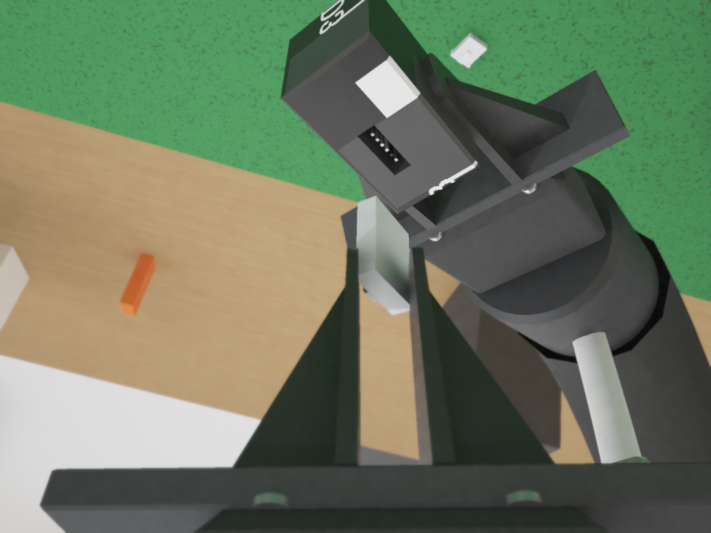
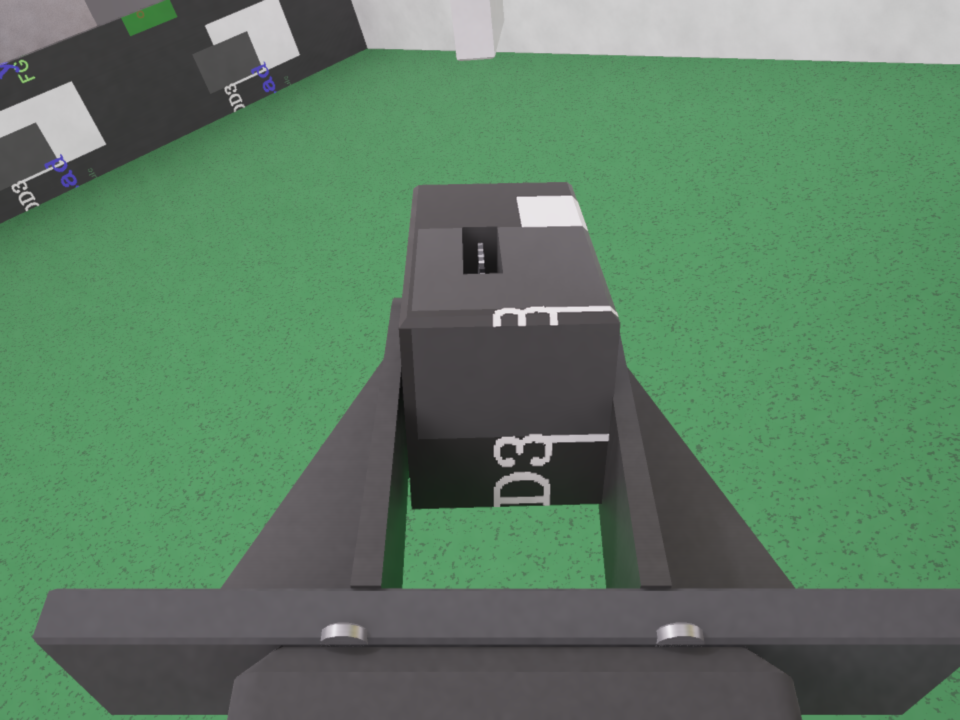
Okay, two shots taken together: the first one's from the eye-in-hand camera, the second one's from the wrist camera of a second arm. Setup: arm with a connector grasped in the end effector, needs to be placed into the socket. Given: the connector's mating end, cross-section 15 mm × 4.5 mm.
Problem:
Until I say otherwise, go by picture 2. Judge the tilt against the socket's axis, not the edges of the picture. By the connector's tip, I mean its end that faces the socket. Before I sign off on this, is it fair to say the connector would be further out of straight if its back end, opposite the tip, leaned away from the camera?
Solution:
No
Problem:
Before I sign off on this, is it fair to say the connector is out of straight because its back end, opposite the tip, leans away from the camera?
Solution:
No
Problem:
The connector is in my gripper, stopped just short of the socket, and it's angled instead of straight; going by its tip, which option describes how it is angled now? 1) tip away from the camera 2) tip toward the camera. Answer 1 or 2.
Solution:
1
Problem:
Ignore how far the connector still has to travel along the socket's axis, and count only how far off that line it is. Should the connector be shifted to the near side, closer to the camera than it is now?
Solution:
Yes
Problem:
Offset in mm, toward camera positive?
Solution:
-2.3 mm
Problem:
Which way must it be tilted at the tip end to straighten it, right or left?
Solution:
left
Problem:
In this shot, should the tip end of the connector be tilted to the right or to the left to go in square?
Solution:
It should be tilted to the left.
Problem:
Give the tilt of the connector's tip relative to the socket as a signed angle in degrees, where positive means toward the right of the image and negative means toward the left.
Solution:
+5°
